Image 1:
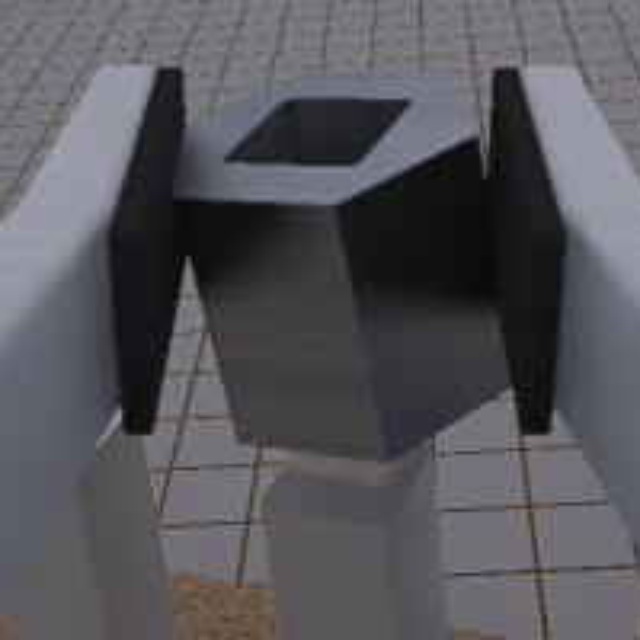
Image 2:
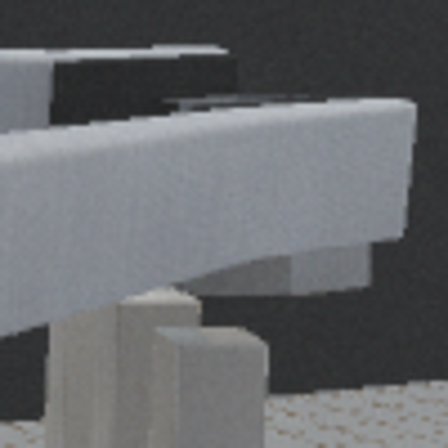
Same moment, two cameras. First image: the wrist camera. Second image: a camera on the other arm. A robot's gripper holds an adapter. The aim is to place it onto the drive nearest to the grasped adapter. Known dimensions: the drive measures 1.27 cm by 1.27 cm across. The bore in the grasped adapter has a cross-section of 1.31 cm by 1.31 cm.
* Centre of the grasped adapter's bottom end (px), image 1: [369, 370]
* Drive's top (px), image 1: [347, 474]
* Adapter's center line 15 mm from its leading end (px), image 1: [340, 231]
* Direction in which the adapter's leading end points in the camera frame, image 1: [0.18, 0.90, 0.40]
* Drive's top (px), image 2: [211, 336]
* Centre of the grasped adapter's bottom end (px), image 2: [262, 285]
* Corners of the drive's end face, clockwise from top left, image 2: [152, 327], [242, 328], [271, 346], [178, 346]
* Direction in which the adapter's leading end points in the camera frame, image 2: [0.02, 1.00, 0.04]
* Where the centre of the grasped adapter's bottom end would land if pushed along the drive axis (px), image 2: [259, 337]
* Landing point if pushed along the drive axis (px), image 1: [376, 433]
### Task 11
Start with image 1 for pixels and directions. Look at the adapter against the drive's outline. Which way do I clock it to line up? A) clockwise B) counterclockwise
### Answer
B
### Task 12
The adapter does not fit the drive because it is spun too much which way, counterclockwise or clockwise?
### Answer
clockwise
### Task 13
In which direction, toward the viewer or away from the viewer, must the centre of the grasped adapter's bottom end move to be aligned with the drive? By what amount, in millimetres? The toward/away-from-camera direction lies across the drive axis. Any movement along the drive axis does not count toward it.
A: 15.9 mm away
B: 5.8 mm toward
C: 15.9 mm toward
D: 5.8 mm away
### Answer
B
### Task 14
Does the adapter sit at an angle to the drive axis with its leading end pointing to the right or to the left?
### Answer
Right
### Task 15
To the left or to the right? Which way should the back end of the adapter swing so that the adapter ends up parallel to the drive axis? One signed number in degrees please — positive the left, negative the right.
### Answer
-5
